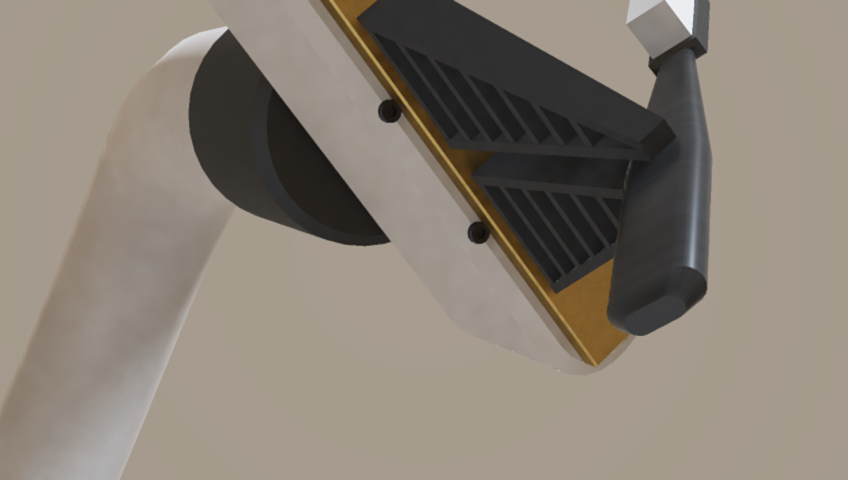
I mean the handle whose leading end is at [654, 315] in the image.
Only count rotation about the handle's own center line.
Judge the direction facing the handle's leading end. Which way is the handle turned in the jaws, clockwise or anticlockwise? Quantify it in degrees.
Anticlockwise, 5 degrees

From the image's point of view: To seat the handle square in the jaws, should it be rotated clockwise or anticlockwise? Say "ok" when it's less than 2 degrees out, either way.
Clockwise

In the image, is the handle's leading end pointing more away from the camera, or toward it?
Toward
